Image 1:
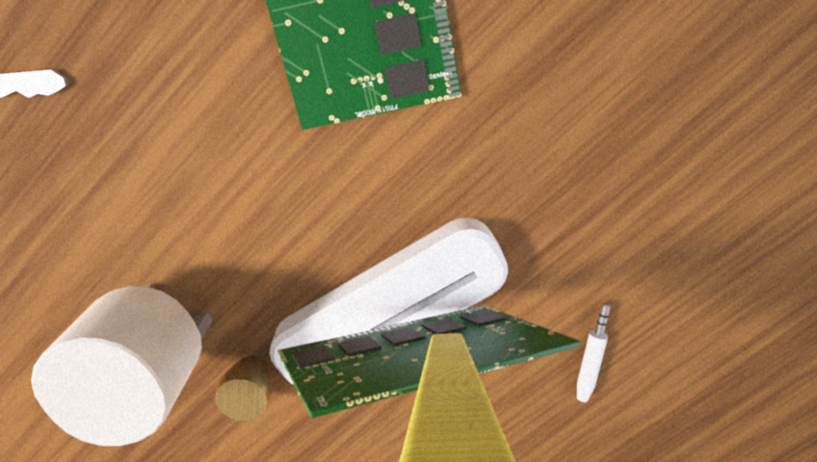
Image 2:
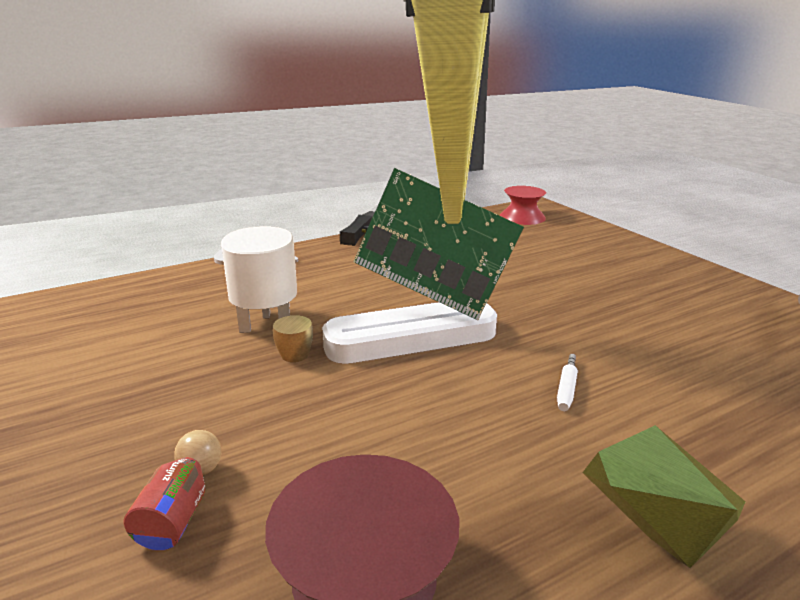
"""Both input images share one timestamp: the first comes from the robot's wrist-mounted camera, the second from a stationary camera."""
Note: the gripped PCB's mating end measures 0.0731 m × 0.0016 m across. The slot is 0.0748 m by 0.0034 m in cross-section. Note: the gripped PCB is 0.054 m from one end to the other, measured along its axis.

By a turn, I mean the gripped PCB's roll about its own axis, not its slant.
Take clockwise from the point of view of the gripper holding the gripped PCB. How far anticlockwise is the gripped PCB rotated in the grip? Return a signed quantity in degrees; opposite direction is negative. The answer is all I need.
-3
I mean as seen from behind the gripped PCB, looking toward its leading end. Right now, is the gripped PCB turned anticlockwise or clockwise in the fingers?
Clockwise
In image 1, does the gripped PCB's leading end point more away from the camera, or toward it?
Away
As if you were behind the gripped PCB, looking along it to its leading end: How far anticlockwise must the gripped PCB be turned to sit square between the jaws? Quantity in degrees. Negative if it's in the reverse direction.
3
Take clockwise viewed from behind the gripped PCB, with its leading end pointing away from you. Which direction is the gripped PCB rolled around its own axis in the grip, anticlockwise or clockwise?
Clockwise
